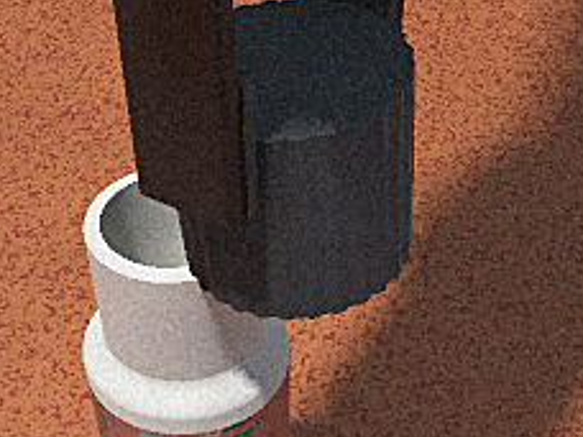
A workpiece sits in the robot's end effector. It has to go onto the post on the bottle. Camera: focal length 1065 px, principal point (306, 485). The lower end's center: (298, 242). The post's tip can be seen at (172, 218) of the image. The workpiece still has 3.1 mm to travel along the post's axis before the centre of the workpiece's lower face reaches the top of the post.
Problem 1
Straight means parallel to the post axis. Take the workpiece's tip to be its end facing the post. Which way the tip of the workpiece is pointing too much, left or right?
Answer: It points too much to the right.
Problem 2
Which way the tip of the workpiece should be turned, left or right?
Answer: It should be turned to the left.
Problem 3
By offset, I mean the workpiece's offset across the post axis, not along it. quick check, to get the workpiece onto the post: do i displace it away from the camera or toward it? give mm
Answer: away from the camera, 9.5 mm
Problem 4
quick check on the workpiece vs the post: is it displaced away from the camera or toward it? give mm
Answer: toward the camera, 9.5 mm
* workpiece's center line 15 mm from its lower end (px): (290, 143)
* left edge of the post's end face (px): (86, 222)
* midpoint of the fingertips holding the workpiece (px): (277, 124)
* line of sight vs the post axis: 51°
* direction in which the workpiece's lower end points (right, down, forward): [0.06, 0.62, 0.79]
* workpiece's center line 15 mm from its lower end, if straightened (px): (299, 145)
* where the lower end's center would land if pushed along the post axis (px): (298, 259)
